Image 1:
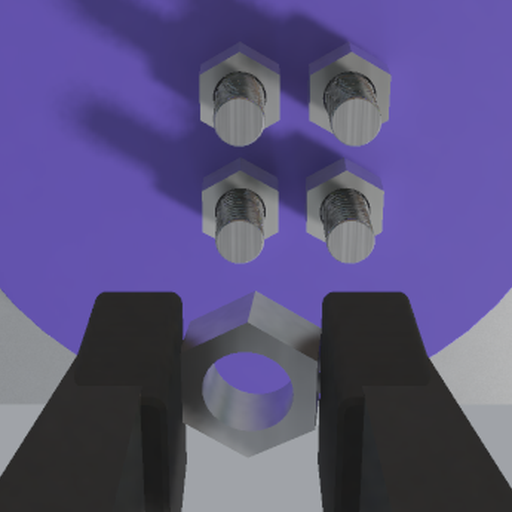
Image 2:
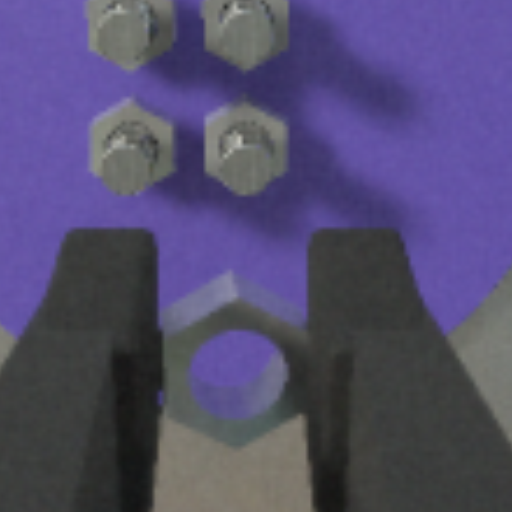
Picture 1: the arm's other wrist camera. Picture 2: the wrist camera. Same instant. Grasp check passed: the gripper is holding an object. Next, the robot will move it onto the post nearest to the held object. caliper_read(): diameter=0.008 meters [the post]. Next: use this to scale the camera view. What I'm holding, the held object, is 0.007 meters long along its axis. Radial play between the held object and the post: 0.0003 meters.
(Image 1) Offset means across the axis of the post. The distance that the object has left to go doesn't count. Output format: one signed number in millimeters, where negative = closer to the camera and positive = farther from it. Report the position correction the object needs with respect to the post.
-2.1
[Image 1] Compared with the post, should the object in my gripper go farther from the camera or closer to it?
It should go closer to the camera.
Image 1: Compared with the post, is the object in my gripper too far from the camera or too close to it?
It's too far from the camera.
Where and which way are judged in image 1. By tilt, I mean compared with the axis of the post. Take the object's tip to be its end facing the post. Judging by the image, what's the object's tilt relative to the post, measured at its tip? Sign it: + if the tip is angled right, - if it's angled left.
6°
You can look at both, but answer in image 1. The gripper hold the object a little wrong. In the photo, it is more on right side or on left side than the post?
Right side
